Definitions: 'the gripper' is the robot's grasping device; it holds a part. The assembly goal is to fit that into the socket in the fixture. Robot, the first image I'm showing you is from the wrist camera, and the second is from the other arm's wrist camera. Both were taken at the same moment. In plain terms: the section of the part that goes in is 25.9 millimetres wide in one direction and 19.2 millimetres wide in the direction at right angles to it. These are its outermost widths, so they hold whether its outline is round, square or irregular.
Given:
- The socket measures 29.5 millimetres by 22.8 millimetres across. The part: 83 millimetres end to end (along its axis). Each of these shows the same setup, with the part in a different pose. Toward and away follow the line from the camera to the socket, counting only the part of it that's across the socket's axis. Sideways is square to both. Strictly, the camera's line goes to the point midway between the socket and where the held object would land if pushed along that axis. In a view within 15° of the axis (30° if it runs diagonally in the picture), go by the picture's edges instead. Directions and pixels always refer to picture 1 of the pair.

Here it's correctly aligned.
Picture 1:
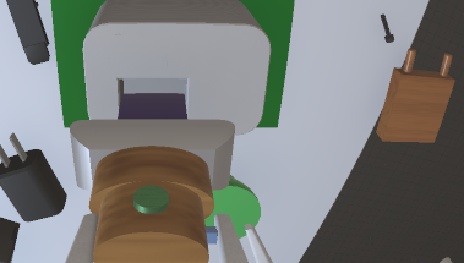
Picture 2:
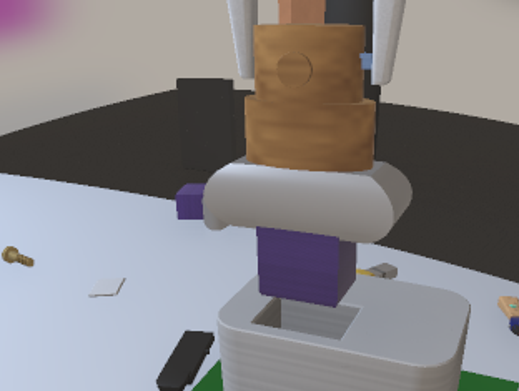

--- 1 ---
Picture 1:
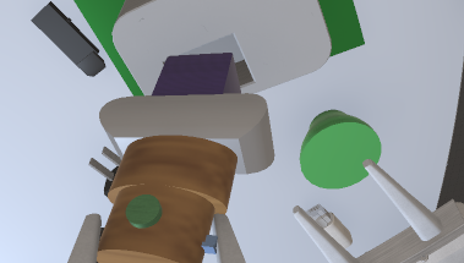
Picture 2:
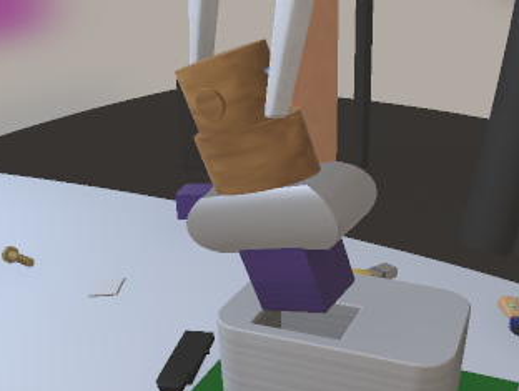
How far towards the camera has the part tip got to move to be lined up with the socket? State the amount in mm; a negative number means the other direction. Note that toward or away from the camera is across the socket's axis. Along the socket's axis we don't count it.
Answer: -3
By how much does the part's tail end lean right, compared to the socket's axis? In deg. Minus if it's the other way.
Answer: -13
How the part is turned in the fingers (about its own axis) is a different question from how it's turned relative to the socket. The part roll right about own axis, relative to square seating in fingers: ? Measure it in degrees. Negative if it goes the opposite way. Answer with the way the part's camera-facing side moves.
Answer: -18
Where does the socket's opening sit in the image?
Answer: (210, 72)
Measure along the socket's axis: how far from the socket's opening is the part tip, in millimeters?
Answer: 5 mm

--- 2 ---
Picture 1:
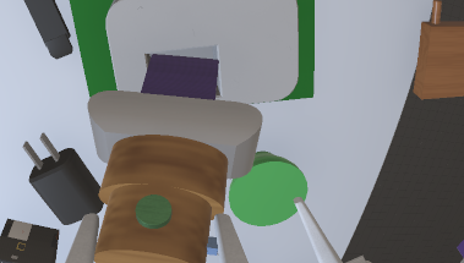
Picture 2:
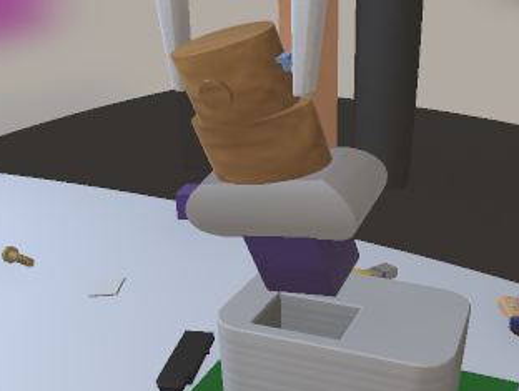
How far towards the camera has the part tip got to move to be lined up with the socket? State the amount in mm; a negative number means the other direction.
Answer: -5
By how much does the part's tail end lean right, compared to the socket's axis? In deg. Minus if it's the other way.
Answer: -12
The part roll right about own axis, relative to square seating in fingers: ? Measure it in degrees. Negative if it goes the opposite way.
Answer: -2
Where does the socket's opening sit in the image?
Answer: (184, 75)
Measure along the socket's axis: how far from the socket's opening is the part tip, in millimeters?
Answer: 12 mm

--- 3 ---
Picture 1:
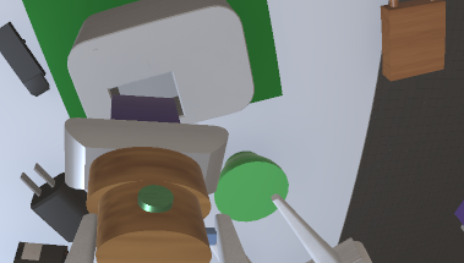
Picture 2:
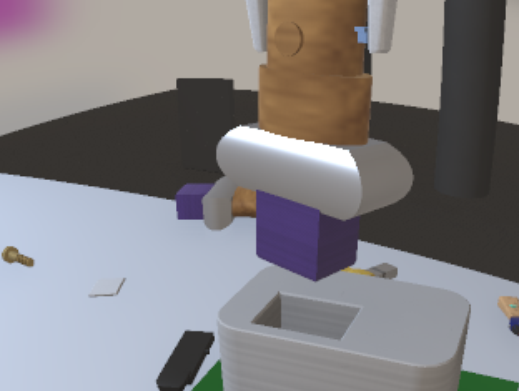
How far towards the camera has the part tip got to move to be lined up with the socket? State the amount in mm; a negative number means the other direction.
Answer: -3
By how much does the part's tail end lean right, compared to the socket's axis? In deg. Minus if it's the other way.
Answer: 2
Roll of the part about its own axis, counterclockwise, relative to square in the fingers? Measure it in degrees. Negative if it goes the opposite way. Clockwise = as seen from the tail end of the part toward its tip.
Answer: -6
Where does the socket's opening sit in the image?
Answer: (147, 102)
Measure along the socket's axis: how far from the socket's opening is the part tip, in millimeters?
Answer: 17 mm

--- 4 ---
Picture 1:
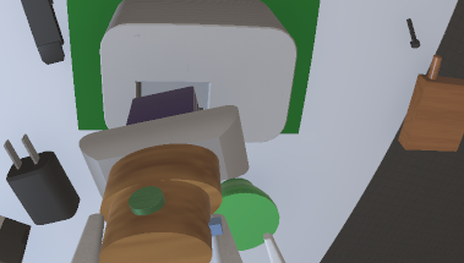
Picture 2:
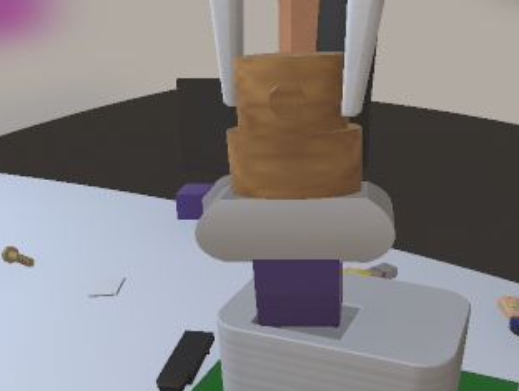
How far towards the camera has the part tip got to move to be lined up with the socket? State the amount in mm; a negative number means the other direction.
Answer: 1
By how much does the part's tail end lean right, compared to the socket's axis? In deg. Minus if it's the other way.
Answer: -2
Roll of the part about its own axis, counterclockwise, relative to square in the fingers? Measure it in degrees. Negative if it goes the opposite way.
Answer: 15
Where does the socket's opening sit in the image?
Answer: (172, 107)
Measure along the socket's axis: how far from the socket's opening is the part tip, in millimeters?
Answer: 1 mm

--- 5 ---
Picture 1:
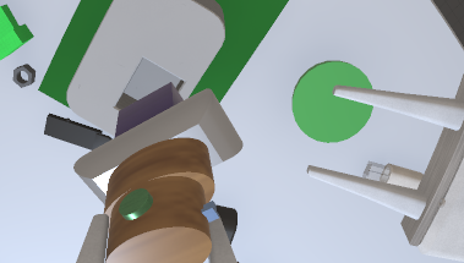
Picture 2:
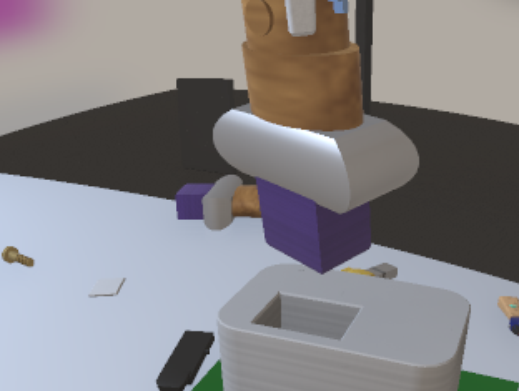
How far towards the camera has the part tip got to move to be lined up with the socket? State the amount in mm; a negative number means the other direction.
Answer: -4
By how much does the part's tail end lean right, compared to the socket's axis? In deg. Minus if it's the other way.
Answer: 9
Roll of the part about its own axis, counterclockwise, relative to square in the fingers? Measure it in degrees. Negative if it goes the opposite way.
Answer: 32
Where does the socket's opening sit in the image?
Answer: (148, 94)
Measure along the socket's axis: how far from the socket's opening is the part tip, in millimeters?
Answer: 27 mm
